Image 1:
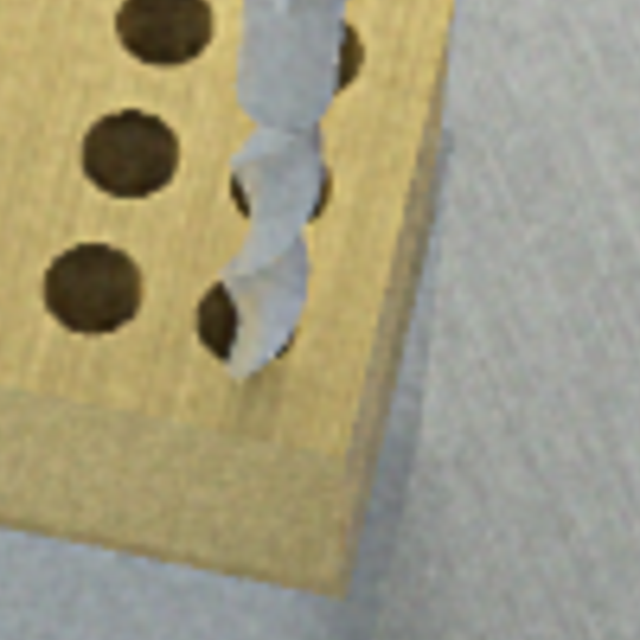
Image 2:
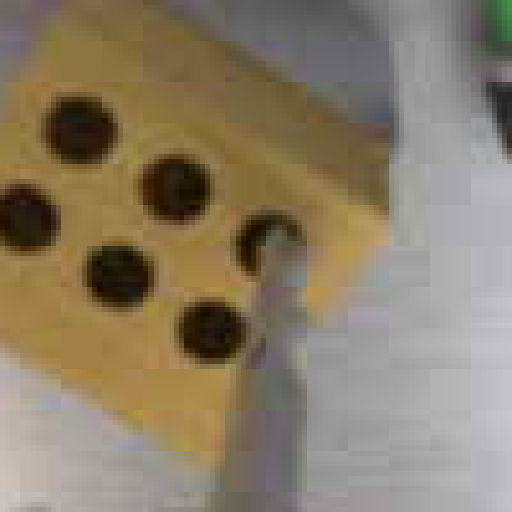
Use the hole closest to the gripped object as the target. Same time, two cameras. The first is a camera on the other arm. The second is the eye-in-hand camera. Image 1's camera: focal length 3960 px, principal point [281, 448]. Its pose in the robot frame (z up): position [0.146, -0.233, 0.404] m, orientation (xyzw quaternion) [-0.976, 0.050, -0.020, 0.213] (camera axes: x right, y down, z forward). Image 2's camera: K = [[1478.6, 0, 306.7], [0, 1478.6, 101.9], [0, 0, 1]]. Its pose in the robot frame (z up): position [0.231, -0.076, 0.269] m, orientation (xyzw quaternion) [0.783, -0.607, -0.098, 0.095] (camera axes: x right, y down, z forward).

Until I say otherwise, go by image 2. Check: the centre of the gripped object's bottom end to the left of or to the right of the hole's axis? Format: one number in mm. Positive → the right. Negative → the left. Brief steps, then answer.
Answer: Leading end at [292, 249], hole at [269, 247]
Gap along the axis ≈ 0.3 mm
Pushed straight in, it lands at [292, 249]
Its miss has a component of 22.3 px to the right
Scale that way ≈ 8.13 px/mm
Offset = 22.3 / 8.13 = 2.7 mm
Answer: 2.7
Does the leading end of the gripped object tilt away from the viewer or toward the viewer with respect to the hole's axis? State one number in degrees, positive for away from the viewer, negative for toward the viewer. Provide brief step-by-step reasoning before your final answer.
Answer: Leading end at [292, 249]
50 mm back along its center line: [265, 431]
If it were straight, that would be at [265, 451]
The difference has a component of 20.0 px toward the viewer
At about 9.99 px/mm, that's 20.0 / 9.99 = 2.0 mm
Its rear end leans asin(2.0 / 50) = 2° that way, so its leading end points away from the viewer
Answer: 2
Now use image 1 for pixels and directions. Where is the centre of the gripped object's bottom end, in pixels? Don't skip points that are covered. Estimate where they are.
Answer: [256, 346]
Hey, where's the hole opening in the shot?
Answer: [247, 320]
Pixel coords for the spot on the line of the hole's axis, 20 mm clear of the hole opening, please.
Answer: [249, 211]
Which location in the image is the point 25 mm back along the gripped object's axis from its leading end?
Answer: [271, 205]
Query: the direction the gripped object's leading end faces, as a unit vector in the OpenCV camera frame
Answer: [-0.06, 0.43, 0.90]
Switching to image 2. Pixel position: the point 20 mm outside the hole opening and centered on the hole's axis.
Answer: [258, 313]
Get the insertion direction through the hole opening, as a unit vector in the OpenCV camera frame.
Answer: [0.04, -0.27, 0.96]
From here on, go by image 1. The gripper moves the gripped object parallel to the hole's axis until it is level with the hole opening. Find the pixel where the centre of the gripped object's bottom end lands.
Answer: [256, 347]
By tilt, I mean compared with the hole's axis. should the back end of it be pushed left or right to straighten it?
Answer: left
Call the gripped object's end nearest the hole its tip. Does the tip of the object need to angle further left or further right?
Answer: Further right
